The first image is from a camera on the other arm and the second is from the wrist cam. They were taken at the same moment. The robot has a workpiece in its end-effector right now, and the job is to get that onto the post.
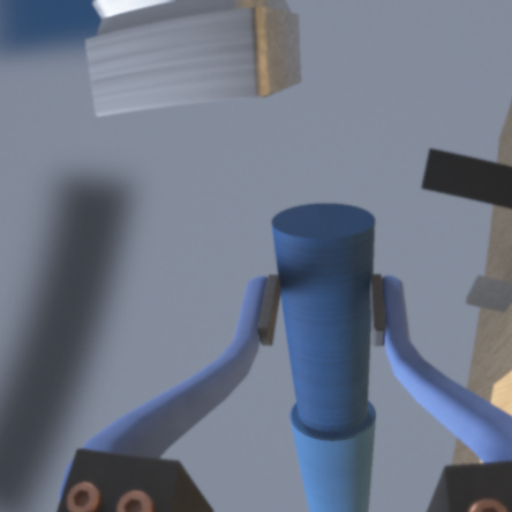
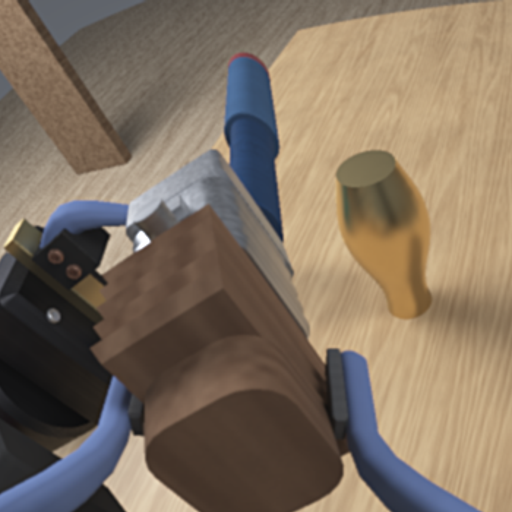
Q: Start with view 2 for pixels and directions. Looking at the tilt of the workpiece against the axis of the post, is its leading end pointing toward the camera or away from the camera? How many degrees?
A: Away, 7 deg

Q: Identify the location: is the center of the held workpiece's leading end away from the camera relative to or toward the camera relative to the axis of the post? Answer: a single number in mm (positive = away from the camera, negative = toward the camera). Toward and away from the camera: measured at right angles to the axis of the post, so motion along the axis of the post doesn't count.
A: -16.8

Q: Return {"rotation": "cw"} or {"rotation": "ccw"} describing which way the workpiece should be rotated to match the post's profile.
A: {"rotation": "ccw"}

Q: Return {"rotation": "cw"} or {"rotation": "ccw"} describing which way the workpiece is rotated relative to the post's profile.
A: {"rotation": "cw"}

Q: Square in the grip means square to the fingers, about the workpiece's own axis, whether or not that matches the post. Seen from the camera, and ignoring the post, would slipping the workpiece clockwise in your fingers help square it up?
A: Yes

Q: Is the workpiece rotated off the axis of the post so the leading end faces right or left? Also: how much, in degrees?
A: Left, 6 deg
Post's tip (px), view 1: [323, 219]
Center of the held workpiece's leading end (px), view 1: [202, 95]
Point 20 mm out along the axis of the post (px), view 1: [319, 123]
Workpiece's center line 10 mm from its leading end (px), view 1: [197, 40]
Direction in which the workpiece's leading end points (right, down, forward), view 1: [0.02, 0.85, 0.52]
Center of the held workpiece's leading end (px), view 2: [208, 226]
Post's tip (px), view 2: [255, 228]
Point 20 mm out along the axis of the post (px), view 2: [257, 269]
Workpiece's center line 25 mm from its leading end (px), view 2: [217, 279]
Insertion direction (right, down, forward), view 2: [-0.03, -0.72, 0.69]
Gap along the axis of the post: 26.2 mm
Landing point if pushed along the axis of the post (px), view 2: [212, 176]
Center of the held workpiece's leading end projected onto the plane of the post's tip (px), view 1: [222, 219]
